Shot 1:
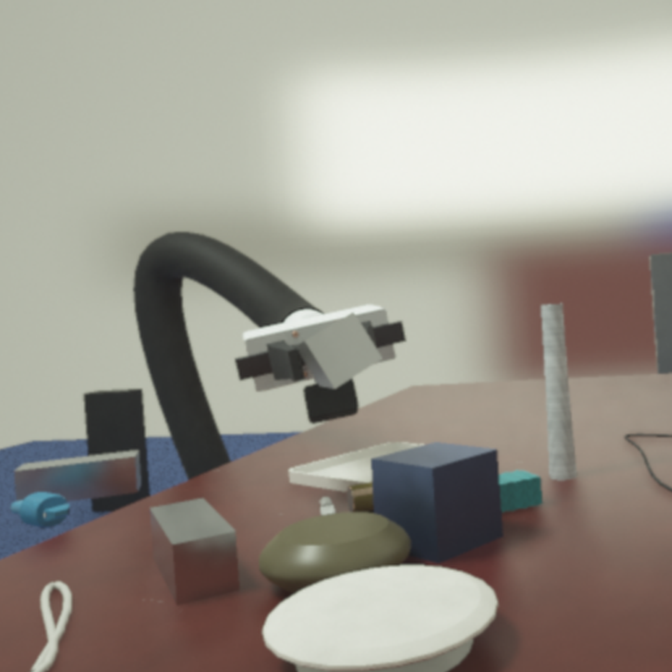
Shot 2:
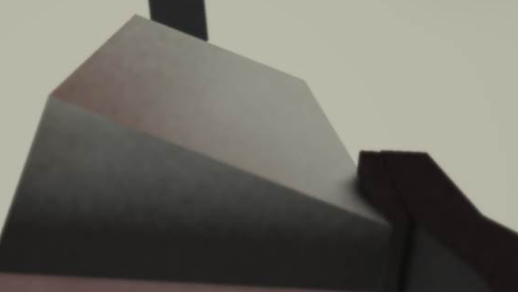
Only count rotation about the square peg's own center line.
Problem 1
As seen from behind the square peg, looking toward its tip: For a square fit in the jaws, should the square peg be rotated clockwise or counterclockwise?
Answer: Counterclockwise
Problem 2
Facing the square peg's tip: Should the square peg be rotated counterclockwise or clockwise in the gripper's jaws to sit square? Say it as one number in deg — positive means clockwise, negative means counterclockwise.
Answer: 18
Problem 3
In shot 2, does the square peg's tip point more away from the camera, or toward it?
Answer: Away
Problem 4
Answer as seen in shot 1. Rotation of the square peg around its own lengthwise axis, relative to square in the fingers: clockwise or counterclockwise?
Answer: Counterclockwise
